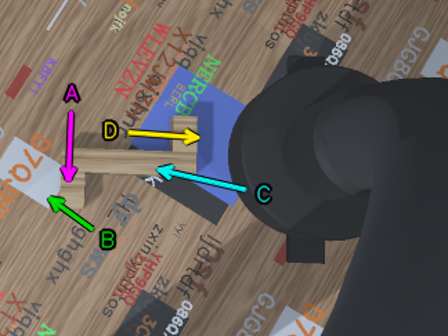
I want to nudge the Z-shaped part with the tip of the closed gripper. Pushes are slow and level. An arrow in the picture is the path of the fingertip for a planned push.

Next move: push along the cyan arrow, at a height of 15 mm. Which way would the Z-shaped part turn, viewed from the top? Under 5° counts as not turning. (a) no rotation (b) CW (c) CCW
a

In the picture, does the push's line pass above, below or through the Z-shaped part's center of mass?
Through it

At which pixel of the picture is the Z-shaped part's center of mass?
(128, 162)

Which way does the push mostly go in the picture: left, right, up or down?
left
